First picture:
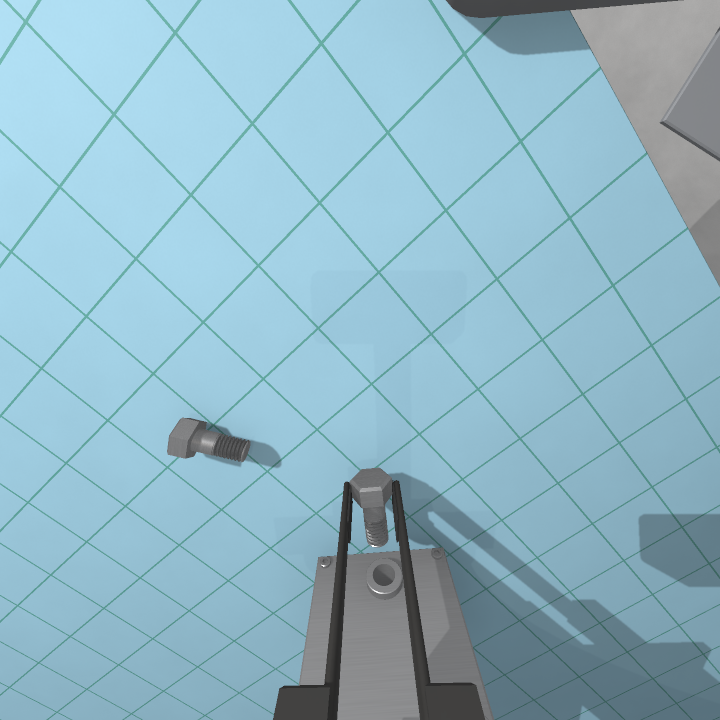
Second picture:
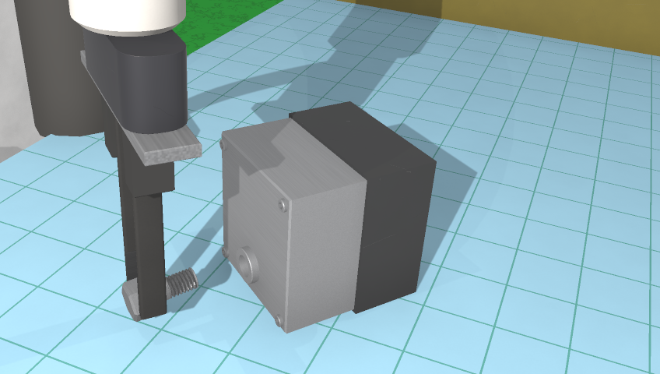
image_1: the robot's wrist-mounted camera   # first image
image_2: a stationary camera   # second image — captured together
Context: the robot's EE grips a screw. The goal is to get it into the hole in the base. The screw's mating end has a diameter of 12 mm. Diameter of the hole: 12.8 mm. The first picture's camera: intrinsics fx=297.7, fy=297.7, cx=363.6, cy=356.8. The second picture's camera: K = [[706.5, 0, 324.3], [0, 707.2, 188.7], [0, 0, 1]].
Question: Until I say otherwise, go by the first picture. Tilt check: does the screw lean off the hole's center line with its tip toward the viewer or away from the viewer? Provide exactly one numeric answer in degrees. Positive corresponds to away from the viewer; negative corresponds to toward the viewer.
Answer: -5

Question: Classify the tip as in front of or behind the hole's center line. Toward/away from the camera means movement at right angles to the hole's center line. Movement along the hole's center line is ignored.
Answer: in front

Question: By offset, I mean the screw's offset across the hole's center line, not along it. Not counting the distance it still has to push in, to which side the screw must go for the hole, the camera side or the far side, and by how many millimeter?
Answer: To the far side, 3.6 mm.

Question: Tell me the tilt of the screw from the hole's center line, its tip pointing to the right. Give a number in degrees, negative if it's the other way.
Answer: 1

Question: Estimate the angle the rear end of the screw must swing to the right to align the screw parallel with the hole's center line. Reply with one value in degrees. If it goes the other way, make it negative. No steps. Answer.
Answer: 1
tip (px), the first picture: [377, 539]
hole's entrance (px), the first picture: [383, 574]
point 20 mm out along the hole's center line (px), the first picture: [381, 547]
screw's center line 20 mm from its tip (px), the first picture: [373, 505]
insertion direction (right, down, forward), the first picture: [0.09, 0.96, 0.28]
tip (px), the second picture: [194, 277]
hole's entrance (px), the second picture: [243, 266]
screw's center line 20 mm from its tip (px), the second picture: [158, 291]
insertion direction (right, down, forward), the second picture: [0.85, -0.22, 0.47]
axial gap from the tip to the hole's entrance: 29.7 mm
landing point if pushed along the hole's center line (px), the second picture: [245, 262]
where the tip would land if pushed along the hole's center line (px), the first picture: [381, 581]
